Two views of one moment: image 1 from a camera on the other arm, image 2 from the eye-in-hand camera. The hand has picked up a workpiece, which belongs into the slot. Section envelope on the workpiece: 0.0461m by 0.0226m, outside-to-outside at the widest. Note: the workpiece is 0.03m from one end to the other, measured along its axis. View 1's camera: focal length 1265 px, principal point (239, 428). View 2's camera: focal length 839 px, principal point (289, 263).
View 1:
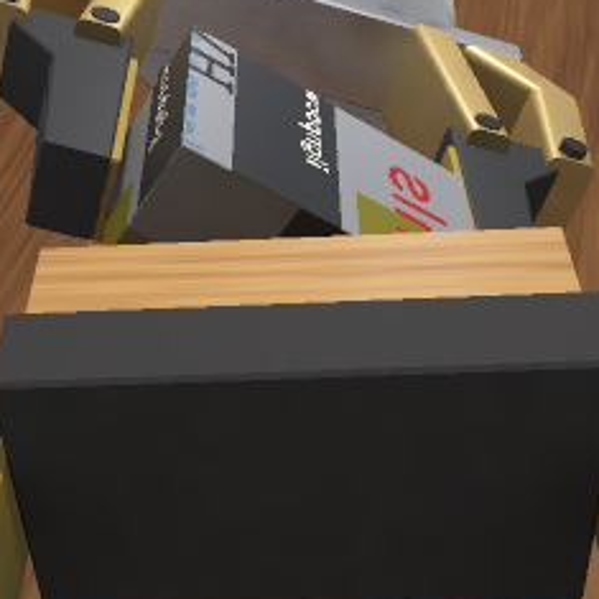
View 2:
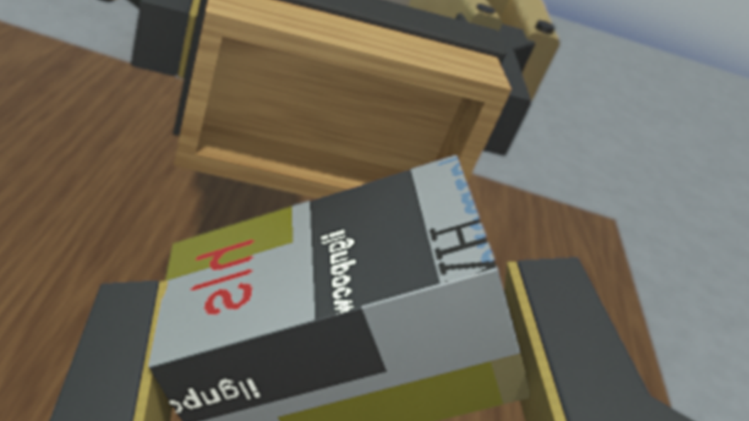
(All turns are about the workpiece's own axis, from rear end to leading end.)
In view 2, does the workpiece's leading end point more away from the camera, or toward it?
Away

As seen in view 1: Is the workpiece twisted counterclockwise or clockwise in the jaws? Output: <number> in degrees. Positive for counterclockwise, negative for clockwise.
-15

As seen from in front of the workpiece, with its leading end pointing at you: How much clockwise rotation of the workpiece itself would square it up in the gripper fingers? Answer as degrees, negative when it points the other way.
-15
